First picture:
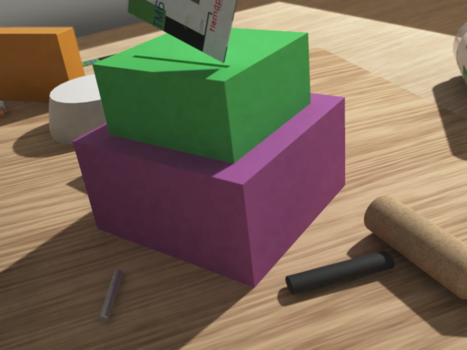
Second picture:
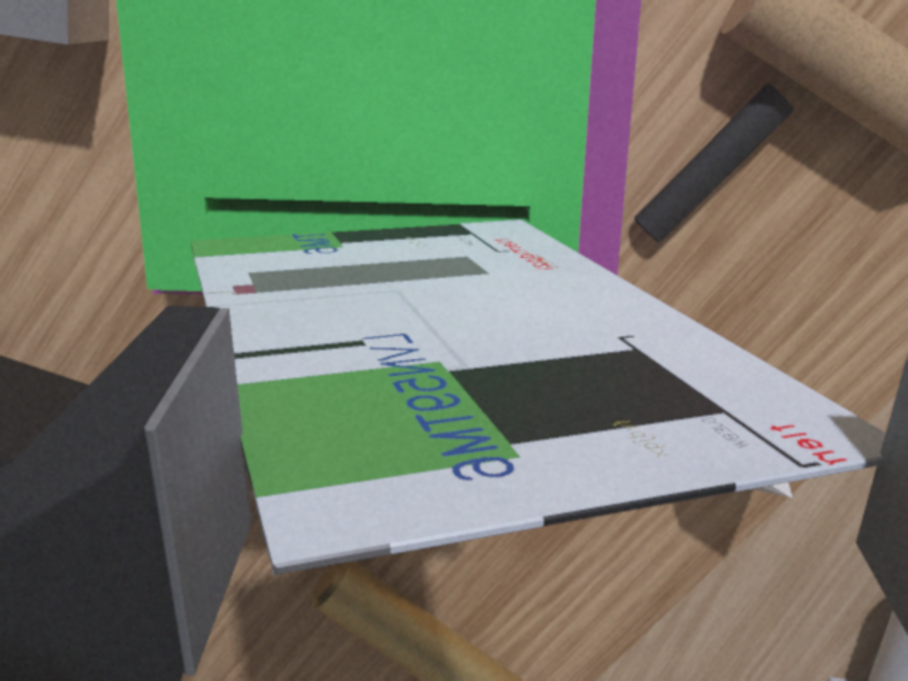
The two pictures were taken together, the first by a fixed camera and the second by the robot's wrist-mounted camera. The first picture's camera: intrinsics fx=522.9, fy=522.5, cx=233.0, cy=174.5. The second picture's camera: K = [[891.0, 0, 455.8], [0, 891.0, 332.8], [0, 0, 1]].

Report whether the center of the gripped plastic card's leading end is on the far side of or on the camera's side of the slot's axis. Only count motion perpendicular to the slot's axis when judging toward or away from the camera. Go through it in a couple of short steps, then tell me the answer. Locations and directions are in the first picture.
The first picture: tip at (174, 36), slot at (177, 61)
The second picture: tip at (365, 232), slot at (366, 209)
Let g be the gap along the axis, d the offset away from the first picture's camera, and s the offset to the right in the first picture
s ≈ 0.2 mm
In the first picture it looks 10.5 mm out along the axis: 0.96 g + 0.28 d = 10.5
In the second picture it looks 1.5 mm across the axis (right is positive): -0.95 d + 0.31 s = 1.5
Solving: g = 11.4 mm, d = -1.5 mm
Final answer: camera's side
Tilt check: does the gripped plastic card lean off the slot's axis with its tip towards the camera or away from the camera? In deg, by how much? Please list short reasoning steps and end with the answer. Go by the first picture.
Tip at (174, 36)
10 mm back along its center line: (177, 15)
If it were straight, that would be at (170, 13)
The difference has a component of 1.2 px towards the camera
At about 0.5 px/mm, that's 1.2 / 0.5 = 2.4 mm
Its back end leans asin(2.4 / 10) = 14° that way, so its tip points away from the camera
Final answer: 14° away
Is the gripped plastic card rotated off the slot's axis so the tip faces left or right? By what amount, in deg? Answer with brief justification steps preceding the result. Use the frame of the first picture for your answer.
Tip at (174, 36)
10 mm back along its center line: (177, 15)
If it were straight, that would be at (170, 13)
The difference has a component of 6.2 px right
At about 2.36 px/mm, that's 6.2 / 2.36 = 2.6 mm
Its back end leans asin(2.6 / 10) = 15° that way, so its tip points left
Final answer: 15° left
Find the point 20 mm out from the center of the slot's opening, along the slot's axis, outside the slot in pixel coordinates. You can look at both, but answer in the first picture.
(170, 15)
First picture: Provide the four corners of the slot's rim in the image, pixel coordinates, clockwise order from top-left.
(130, 57), (135, 55), (230, 65), (226, 67)
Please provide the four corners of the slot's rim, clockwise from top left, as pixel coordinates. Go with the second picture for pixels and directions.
(204, 197), (530, 205), (529, 222), (205, 214)
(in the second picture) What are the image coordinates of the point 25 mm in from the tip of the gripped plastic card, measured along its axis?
(409, 276)
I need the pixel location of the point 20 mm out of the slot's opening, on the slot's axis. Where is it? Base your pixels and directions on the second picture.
(350, 239)
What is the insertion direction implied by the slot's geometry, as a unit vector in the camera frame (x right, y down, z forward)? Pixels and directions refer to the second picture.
[0.03, -0.35, 0.94]
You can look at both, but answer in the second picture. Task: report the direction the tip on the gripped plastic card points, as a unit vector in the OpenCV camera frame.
[-0.33, -0.34, 0.88]
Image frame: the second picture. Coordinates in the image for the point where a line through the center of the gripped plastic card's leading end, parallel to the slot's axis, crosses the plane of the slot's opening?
(373, 215)
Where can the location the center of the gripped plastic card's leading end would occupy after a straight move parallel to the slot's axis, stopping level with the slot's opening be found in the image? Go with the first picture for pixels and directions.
(178, 62)
